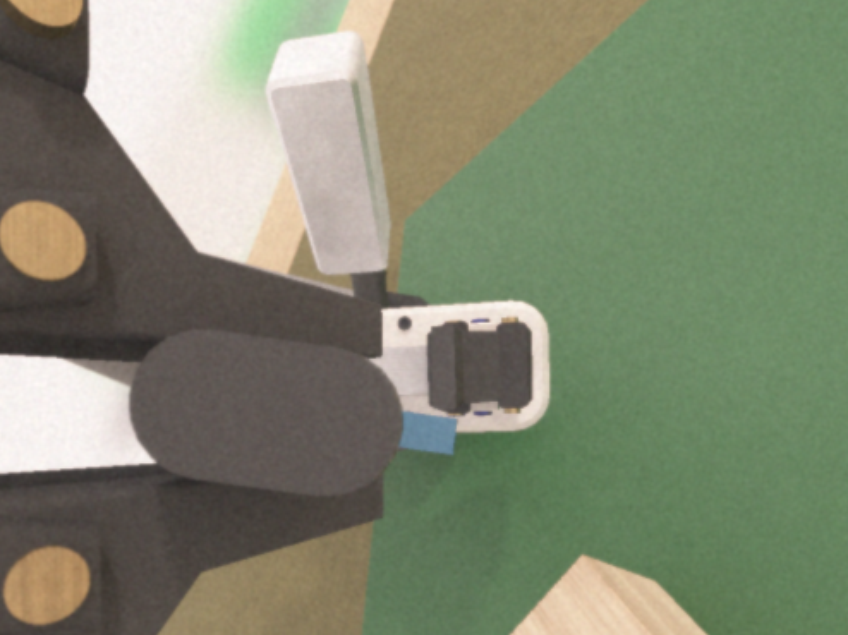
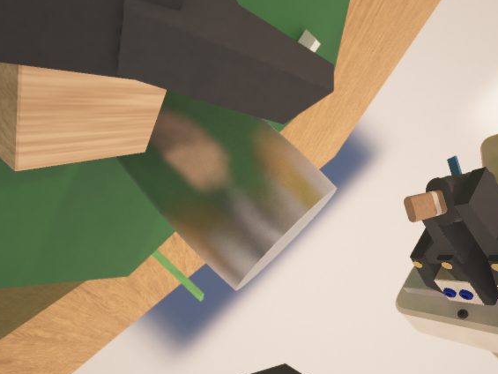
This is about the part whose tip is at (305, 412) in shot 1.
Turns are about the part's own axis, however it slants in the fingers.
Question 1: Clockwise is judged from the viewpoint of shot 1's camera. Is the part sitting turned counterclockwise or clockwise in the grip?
Clockwise
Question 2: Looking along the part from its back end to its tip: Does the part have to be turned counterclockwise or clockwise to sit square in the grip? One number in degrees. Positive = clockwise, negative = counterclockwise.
-9
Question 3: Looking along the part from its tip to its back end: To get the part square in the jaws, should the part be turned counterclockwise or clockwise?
Clockwise
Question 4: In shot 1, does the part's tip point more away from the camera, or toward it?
Away
